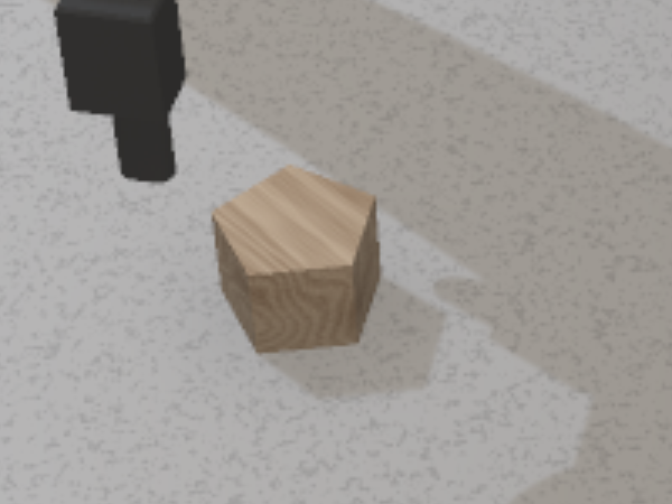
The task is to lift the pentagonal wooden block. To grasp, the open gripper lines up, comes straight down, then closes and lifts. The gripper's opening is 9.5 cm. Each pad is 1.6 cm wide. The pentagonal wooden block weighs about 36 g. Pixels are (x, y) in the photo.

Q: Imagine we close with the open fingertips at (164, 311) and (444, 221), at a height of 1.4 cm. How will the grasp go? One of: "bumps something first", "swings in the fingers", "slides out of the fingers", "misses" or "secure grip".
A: secure grip
